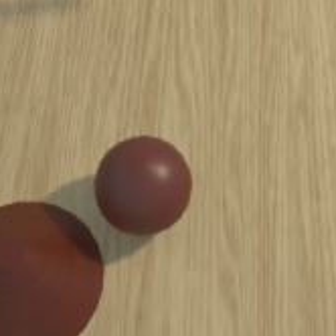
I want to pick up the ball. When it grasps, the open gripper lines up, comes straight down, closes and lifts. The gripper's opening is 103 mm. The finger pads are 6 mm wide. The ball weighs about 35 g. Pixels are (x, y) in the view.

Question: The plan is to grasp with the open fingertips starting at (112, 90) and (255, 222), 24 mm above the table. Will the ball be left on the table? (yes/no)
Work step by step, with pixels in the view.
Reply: Way in: clear.
The fingers overlap it by 10 mm from their tips.
They only catch its edge, so the first finger pushes it aside.
Answer: yes
